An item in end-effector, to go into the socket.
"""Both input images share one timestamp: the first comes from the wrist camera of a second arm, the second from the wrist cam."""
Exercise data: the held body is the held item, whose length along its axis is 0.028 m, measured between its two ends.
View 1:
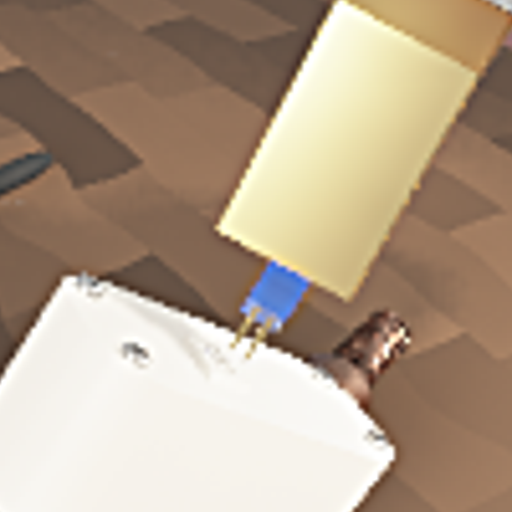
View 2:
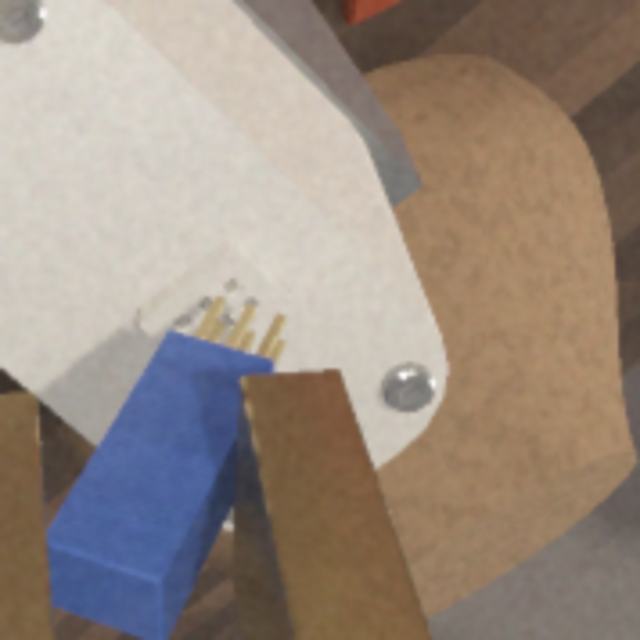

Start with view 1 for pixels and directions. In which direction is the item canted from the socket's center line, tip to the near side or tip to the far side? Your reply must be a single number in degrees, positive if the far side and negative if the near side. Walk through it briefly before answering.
If it were straight, the item would be seen about 74° from end-on
It's seen about 103° from end-on
Its rear end leans 103 - 74 = 29° to the far side, so its tip points to the near side
Answer: -29
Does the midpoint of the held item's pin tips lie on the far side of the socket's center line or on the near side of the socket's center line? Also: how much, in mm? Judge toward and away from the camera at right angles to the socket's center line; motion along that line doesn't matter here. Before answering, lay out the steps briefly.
View 1: tip at (240, 351), socket at (218, 359)
View 2: tip at (251, 321), socket at (216, 314)
Let g be the gap along the axis, d the offset away from view 1's camera, and s the offset to the right in view 1
s ≈ 1.9 mm
In view 1 it looks 2.6 mm out along the axis: 0.96 g + 0.29 d = 2.6
In view 2 it looks 2.5 mm across the axis (right is positive): -0.98 d + 0.22 s = 2.5
Solving: g = 3.4 mm, d = -2.1 mm
Answer: near side, 2.1 mm
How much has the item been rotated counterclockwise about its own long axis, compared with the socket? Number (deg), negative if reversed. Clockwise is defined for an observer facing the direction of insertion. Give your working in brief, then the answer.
Across its tip, its midline runs from (230, 345) to (249, 357)
Matched to the socket, that would run from (233, 345) to (246, 357)
So it's rolled about 40° clockwise
Answer: -40
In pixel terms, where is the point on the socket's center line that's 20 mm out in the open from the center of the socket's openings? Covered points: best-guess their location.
(296, 247)
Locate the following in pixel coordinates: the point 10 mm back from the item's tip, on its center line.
(275, 294)
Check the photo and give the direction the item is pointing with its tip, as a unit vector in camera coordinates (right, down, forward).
[-0.53, 0.83, -0.20]
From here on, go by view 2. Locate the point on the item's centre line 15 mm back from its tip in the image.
(179, 453)
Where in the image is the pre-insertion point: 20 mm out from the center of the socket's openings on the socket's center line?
(258, 497)
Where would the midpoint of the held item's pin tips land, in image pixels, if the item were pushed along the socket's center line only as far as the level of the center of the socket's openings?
(244, 294)
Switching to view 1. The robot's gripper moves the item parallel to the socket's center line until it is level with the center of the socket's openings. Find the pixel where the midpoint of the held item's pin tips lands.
(227, 370)
